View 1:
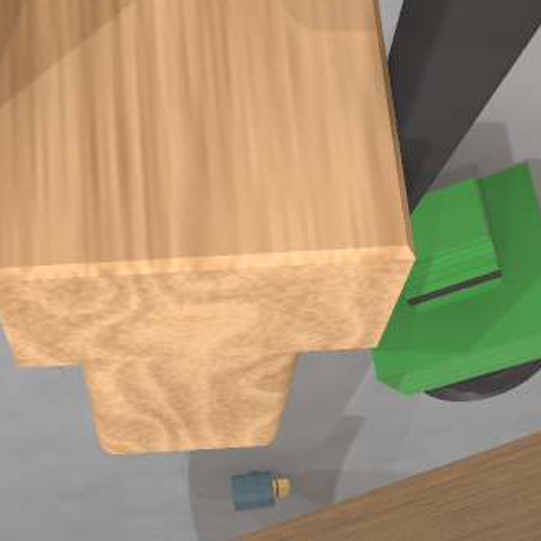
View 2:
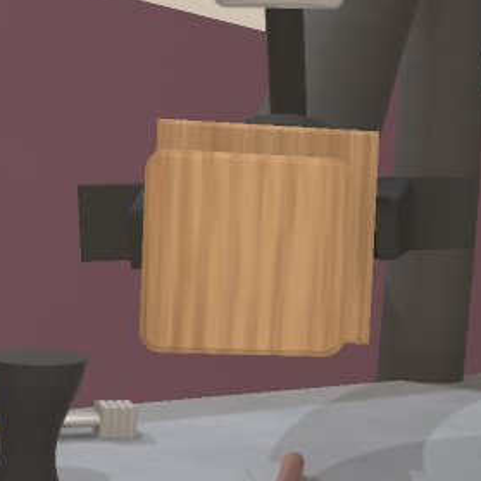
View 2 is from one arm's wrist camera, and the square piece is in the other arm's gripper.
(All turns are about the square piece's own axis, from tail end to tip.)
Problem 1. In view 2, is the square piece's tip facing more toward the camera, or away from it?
toward
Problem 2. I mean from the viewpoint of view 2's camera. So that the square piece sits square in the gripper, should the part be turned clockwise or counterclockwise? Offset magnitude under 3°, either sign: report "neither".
counterclockwise
